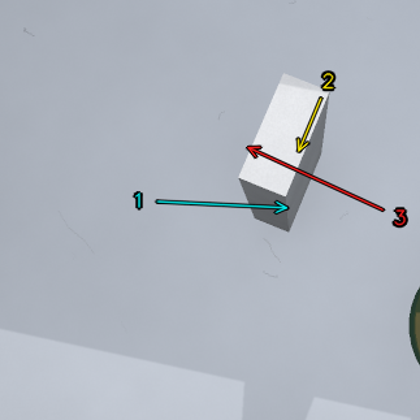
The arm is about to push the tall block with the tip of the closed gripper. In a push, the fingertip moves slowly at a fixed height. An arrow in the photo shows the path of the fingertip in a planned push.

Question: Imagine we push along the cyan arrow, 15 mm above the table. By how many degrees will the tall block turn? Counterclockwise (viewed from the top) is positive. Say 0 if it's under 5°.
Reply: 43
